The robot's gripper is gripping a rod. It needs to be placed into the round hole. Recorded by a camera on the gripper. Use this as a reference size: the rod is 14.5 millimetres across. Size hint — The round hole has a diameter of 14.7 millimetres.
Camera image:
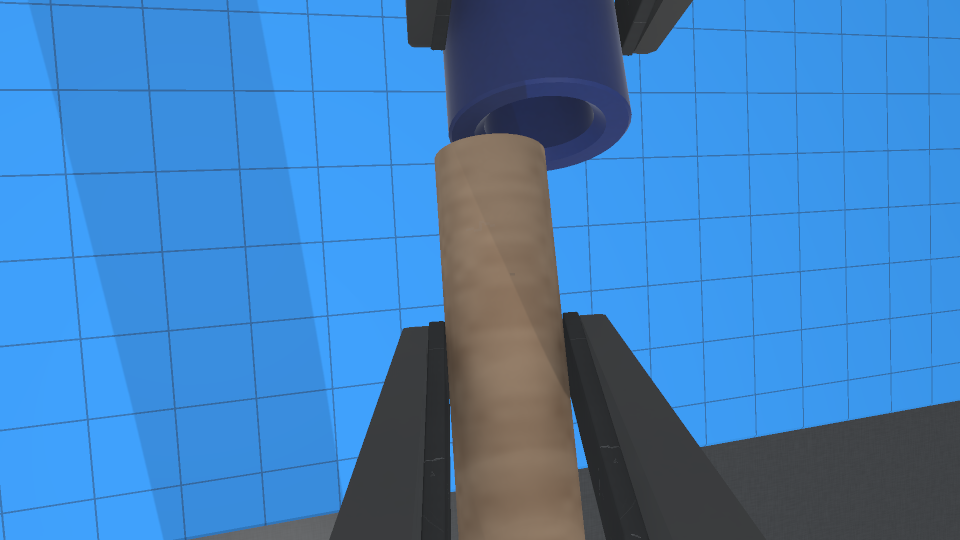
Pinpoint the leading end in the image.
(489,157)
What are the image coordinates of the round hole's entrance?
(539,132)
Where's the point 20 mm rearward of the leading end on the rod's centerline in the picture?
(502,306)
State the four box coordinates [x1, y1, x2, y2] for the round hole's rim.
[485, 102, 594, 158]
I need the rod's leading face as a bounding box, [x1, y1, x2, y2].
[434, 133, 544, 178]
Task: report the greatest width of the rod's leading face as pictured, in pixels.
110
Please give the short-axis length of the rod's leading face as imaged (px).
44
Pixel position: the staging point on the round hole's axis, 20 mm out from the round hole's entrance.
(555,273)
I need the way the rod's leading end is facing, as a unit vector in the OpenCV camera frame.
[-0.08, -0.96, 0.26]
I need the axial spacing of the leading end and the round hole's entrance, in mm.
3
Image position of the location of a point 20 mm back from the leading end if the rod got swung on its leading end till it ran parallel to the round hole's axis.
(502,302)
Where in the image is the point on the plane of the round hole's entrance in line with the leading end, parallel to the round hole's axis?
(487,134)
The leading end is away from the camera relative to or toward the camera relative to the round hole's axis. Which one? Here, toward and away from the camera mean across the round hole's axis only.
Toward
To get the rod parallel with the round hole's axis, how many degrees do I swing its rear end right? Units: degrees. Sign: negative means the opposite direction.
0
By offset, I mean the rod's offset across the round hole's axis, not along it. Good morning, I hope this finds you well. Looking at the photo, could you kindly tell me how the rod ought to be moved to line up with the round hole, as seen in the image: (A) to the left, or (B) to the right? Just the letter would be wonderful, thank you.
B
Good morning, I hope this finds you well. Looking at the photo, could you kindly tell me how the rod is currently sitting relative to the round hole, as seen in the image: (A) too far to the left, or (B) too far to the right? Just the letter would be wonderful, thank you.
A
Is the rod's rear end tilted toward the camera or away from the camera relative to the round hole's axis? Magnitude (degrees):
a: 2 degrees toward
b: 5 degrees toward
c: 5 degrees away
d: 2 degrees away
c
